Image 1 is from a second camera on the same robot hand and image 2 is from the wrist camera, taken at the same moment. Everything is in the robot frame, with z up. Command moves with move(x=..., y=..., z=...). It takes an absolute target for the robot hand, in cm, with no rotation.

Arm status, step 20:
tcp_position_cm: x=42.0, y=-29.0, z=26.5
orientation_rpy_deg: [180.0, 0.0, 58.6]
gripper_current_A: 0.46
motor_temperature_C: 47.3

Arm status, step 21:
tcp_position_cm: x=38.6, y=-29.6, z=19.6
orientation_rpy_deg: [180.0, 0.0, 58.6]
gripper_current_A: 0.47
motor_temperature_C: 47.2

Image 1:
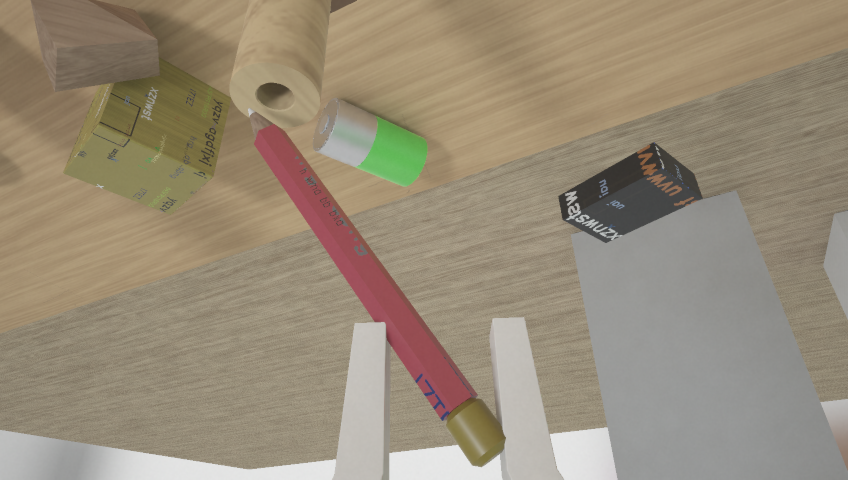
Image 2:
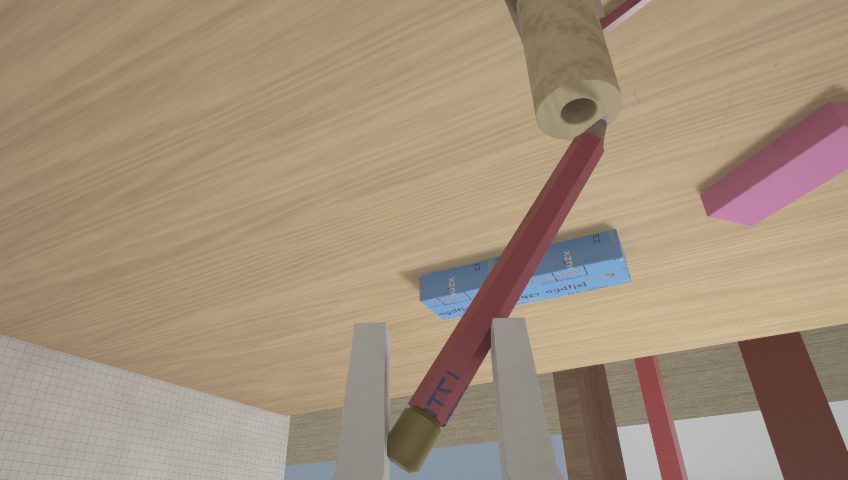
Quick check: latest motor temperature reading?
47.2 C

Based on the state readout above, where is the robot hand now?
x=38.6, y=-29.6, z=19.6

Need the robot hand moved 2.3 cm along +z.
move(x=38.6, y=-29.6, z=21.9)

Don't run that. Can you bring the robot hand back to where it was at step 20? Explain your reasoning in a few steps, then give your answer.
Now at x=38.6, y=-29.6, z=19.6
Move by x=3.4, y=0.6, z=6.9
x: 38.6 + 3.4 = 42.0
y: -29.6 + 0.6 = -29.0
z: 19.6 + 6.9 = 26.5
Answer: move(x=42.0, y=-29.0, z=26.5)

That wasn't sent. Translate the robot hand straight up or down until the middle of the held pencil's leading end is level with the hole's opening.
move(x=38.6, y=-29.6, z=19.4)
